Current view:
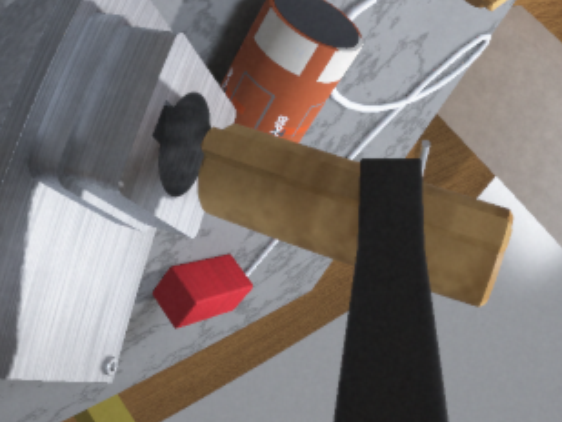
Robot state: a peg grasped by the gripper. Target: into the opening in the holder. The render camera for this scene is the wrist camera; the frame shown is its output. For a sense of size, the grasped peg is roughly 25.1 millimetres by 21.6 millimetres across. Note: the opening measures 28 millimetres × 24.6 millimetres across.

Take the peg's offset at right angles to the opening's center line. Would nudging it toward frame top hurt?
No

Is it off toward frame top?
No

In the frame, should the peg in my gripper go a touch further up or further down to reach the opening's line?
up

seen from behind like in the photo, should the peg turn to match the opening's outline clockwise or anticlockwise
anticlockwise

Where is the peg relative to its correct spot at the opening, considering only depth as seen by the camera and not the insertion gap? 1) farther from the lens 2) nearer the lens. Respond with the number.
1

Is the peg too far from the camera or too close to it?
Too far from the camera, by 3 mm.

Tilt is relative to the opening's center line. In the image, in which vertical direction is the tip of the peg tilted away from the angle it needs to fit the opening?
Up
